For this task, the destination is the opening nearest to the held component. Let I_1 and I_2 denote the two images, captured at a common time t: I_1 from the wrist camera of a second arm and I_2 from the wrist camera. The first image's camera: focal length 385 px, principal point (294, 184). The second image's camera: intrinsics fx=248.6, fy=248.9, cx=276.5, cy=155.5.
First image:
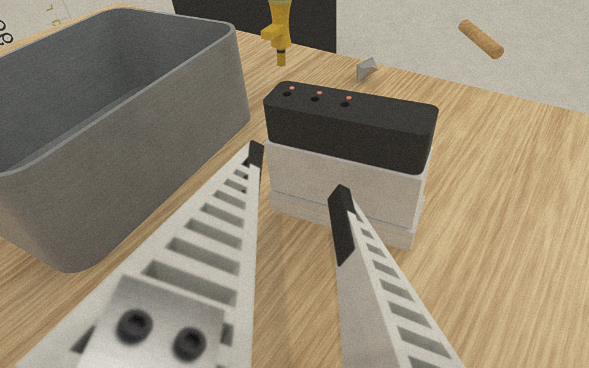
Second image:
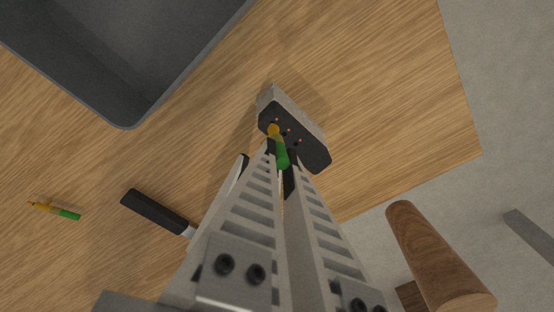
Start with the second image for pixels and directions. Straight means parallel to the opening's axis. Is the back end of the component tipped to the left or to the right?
right
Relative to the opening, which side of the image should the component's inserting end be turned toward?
Right
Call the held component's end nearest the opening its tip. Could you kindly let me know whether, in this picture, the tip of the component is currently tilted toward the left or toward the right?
The tip is tilted toward the left.
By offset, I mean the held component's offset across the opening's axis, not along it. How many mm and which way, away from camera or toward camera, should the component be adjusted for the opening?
3.5 mm away from the camera.
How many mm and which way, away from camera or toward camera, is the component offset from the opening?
3.5 mm toward the camera.
